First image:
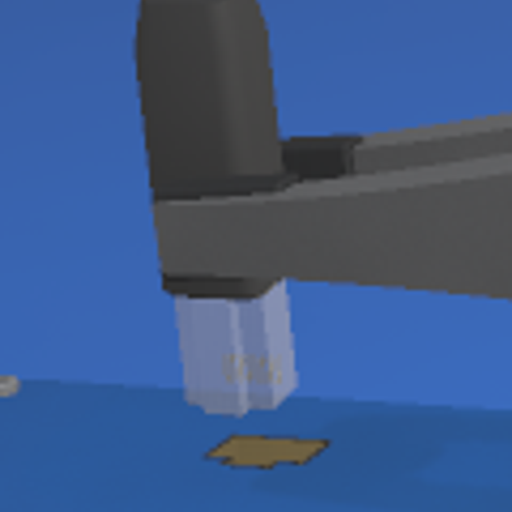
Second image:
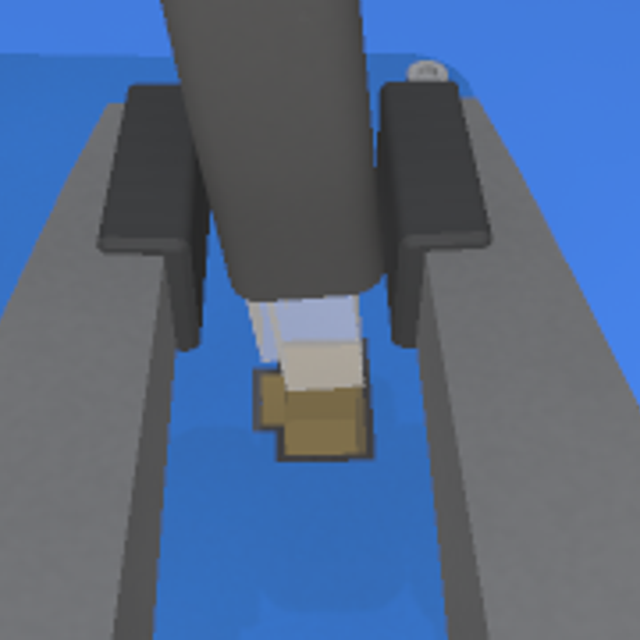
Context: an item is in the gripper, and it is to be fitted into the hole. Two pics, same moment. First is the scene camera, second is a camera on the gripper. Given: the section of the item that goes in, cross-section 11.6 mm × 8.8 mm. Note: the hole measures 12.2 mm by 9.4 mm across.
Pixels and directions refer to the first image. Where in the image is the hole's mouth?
(268, 449)
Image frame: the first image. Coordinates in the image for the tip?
(242, 397)
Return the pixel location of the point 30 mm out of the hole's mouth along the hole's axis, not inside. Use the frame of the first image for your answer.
(252, 207)
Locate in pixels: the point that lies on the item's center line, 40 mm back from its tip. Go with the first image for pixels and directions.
(206, 83)
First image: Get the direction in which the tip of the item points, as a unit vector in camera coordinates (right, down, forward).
[0.08, 0.97, 0.24]
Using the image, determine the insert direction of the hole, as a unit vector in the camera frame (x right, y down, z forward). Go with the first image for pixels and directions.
[0.05, 0.99, 0.15]
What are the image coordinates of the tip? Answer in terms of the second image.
(323, 337)
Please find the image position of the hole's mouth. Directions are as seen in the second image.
(324, 398)
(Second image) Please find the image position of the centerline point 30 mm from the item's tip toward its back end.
(284, 103)
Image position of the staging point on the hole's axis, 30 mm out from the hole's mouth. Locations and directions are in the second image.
(328, 190)
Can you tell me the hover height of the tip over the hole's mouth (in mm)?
6 mm
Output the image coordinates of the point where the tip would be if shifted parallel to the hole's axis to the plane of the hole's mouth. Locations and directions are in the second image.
(323, 373)
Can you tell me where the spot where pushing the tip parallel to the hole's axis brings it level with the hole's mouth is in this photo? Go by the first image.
(245, 447)
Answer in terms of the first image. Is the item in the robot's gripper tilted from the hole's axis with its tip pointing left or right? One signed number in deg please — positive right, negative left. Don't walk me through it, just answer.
+3
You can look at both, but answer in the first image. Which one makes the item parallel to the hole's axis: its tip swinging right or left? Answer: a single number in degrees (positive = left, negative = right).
+3
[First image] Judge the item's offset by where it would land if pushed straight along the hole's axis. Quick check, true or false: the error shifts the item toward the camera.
False
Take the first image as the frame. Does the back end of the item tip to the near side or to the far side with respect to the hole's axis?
near side
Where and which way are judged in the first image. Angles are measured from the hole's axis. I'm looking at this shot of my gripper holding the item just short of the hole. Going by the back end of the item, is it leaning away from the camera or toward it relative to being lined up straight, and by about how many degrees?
Toward the camera, 5°
